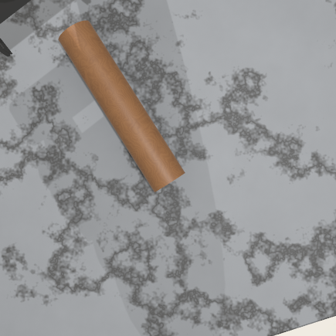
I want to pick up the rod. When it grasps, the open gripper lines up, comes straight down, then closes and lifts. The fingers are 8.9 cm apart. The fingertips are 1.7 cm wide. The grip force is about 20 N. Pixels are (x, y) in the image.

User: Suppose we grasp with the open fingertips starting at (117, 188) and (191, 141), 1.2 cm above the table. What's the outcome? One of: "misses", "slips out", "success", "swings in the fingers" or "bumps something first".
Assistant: success
